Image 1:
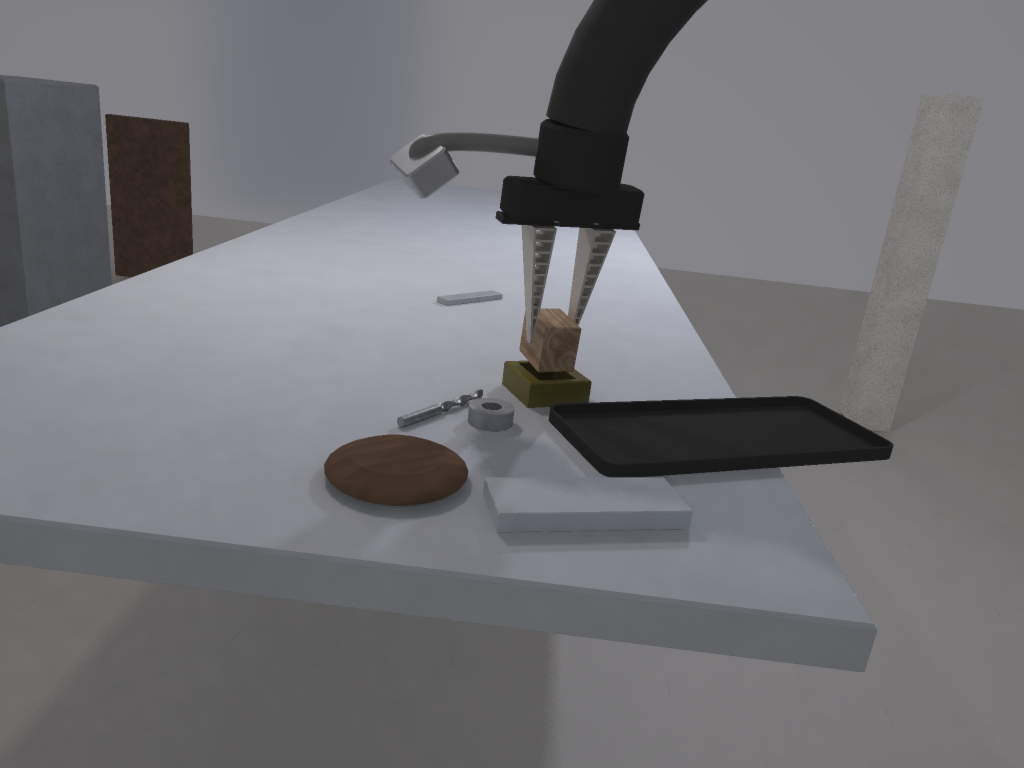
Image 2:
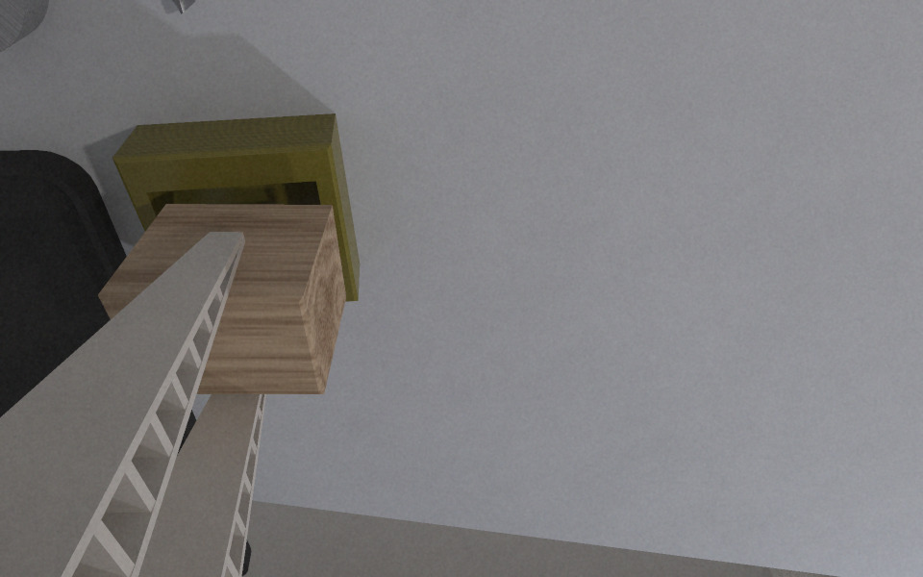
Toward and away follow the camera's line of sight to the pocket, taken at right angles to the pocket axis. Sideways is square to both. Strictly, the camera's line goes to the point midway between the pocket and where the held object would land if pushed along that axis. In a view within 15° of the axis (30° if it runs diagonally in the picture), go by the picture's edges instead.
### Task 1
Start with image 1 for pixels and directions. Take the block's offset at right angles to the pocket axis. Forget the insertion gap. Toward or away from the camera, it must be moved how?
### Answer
Toward the camera
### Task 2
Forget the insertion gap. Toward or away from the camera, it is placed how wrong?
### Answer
Too far away from the camera
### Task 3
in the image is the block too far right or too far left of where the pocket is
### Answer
too far left
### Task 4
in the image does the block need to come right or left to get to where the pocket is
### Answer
right
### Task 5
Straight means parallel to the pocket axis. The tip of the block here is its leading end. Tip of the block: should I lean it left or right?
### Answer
Right.
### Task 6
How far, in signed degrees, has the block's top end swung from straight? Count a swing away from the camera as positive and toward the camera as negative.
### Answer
-5.5°
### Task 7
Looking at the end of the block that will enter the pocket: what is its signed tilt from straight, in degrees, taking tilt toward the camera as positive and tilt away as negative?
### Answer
-5.5°
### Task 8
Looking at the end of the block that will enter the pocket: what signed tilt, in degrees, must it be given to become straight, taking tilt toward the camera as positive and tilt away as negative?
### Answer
5.5°
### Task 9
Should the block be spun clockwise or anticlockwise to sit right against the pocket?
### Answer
anticlockwise
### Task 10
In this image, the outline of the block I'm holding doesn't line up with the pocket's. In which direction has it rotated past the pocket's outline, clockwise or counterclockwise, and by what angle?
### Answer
Clockwise, 1.5°.
